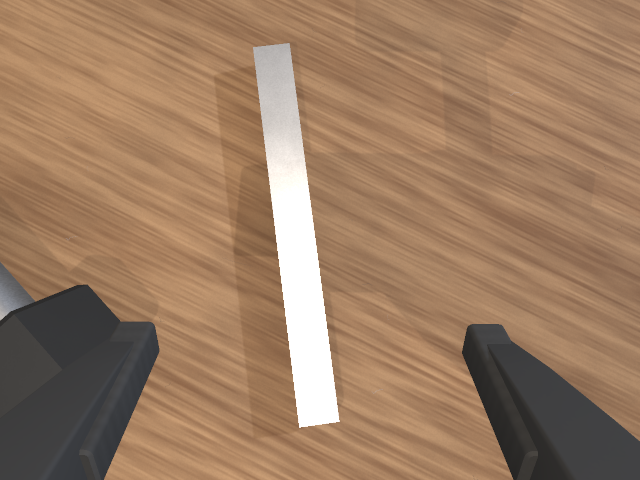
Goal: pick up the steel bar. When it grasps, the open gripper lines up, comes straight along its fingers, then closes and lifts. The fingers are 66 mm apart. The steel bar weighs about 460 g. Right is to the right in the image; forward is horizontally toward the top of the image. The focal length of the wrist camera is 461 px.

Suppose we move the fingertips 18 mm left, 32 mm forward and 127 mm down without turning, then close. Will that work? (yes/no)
yes

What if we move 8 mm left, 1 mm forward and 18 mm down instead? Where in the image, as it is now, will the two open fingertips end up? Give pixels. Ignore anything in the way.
(148, 327) and (407, 328)

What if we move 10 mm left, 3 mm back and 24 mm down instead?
(149, 341) and (398, 343)
